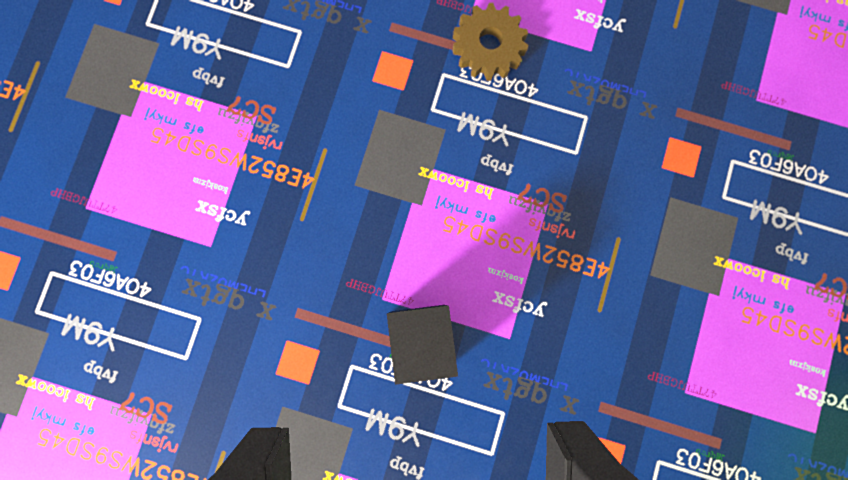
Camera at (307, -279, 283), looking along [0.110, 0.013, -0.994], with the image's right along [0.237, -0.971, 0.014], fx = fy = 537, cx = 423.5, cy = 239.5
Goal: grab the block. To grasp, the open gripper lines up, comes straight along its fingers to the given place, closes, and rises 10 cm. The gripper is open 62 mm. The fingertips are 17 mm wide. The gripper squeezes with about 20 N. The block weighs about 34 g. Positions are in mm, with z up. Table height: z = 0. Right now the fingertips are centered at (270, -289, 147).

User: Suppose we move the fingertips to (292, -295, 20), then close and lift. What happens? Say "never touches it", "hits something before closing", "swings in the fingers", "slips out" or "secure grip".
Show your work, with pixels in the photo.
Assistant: Open fingertips: (376, 338) and (504, 336)
Their height above the table: 20 mm
Way in: clear.
The fingers overlap it by 27 mm from their tips.
Width at the pads: 28 mm
Once gripped, the pads press on it head-on.
Weight: about 34 g
Center of mass: (421, 340)
The pads can hold that.
Answer: secure grip
